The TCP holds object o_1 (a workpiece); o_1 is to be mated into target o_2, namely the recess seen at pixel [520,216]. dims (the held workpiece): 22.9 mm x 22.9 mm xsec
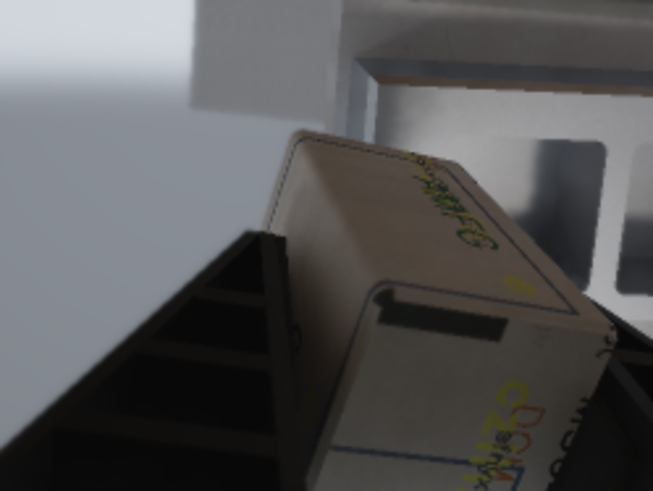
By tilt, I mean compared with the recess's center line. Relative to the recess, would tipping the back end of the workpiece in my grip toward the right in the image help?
No
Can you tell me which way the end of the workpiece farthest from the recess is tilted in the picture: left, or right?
Right
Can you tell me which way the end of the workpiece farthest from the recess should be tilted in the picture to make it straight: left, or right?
Left
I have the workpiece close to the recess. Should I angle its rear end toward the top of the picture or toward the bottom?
Top
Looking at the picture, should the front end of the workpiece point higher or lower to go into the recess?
lower
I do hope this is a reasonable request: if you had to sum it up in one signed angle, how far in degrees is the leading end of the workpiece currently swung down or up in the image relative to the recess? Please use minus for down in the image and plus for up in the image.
+7°
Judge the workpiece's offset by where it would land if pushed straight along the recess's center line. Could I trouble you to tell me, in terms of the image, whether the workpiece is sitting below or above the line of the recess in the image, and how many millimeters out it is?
Above, 5.1 mm
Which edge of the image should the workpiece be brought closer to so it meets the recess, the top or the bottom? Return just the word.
bottom
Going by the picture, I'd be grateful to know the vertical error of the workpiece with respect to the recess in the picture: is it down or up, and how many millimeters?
Up, 5.1 mm
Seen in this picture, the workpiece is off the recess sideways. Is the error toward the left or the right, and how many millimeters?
Toward the left, 27.5 mm
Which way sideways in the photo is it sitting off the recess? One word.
left
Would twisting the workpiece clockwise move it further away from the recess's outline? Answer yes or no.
Yes
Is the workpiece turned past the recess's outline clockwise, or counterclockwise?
clockwise
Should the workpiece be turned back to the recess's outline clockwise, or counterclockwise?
counterclockwise
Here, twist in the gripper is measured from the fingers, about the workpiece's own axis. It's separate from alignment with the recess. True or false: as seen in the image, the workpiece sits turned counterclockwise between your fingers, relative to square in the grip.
False
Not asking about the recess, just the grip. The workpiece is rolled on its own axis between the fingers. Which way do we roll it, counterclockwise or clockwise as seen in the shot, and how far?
Counterclockwise, 6°
